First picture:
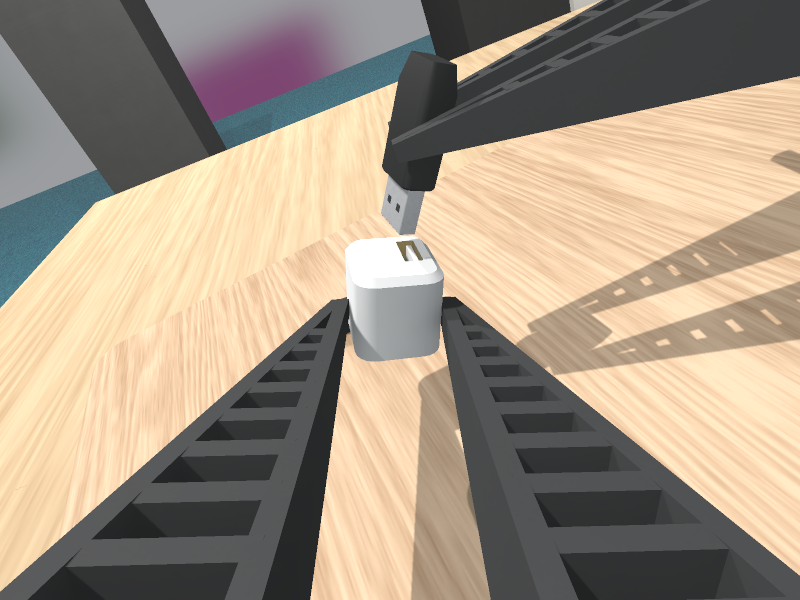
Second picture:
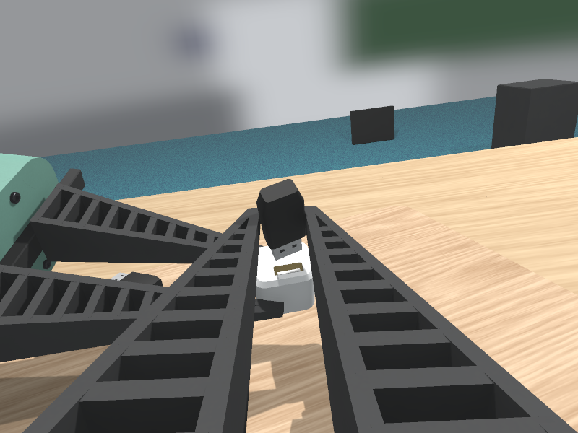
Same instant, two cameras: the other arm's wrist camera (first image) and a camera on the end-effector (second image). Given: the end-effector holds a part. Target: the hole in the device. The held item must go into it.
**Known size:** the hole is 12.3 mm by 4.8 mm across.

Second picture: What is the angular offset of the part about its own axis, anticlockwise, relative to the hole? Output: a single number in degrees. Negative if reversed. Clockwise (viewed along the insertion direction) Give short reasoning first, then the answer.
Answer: Across its leading end, its midline runs from (273, 256) to (300, 245)
Matched to the hole, that would run from (272, 254) to (301, 248)
So it's rolled about 13° anticlockwise
So: 13

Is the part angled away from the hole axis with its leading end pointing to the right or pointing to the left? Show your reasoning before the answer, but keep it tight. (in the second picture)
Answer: Leading end at (287, 251)
30 mm back along its center line: (281, 207)
If it were straight, that would be at (283, 196)
The difference has a component of 3.0 px to the left
At about 2.84 px/mm, that's 3.0 / 2.84 = 1.1 mm
Its back end leans asin(1.1 / 30) = 2° that way, so its leading end points to the right
So: Right

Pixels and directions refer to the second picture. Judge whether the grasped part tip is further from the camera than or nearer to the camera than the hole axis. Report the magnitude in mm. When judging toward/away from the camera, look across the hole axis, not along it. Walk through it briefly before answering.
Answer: The second picture: leading end at (287, 251), hole at (288, 268)
The first picture: leading end at (397, 224), hole at (409, 250)
Let g be the gap along the axis, d the offset away from the second picture's camera, and s the offset to the right in the second picture
s ≈ -0.1 mm
In the second picture it looks 7.2 mm out along the axis: 0.62 g + 0.78 d = 7.2
In the first picture it looks 6.6 mm out along the axis: 0.9 g - 0.04 d + 0.42 s = 6.6
Solving: g = 7.5 mm, d = 3.2 mm
So: Further, 3.2 mm

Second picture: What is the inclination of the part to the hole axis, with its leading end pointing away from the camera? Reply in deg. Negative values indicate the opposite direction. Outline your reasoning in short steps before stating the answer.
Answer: Leading end at (287, 251)
30 mm back along its center line: (281, 207)
If it were straight, that would be at (283, 196)
The difference has a component of 10.3 px nearer to the camera
At about 1.88 px/mm, that's 10.3 / 1.88 = 5.5 mm
Its back end leans asin(5.5 / 30) = 11° that way, so its leading end points further from the camera
So: 11

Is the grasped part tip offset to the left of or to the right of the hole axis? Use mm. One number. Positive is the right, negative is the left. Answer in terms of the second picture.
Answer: -0.1

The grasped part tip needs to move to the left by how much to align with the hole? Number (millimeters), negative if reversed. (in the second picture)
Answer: -0.1

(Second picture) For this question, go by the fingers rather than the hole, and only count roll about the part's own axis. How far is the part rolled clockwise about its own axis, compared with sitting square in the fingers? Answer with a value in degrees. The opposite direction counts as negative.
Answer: -22

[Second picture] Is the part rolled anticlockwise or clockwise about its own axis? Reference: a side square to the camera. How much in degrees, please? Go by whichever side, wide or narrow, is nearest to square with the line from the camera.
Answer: Anticlockwise, 17°

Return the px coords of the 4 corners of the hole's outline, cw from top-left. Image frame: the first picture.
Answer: (395, 241), (412, 240), (423, 260), (405, 261)

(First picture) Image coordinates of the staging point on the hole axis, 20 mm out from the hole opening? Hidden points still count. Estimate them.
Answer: (411, 175)

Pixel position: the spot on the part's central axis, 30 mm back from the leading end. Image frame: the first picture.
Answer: (423, 103)

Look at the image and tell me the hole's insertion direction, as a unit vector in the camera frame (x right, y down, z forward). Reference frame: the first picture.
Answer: [-0.02, 0.86, 0.51]

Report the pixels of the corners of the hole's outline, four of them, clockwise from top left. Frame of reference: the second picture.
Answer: (273, 266), (301, 261), (304, 270), (274, 275)

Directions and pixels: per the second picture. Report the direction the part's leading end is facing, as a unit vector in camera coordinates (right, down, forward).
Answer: [0.06, 0.58, 0.81]

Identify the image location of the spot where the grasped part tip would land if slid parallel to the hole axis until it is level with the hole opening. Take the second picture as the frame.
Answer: (287, 262)

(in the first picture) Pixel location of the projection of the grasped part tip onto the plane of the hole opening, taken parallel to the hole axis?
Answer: (396, 251)

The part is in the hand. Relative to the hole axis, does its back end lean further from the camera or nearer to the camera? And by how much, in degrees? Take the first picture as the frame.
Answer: Nearer, 1°

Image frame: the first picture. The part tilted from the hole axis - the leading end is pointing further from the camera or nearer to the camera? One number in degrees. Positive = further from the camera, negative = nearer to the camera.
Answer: 1
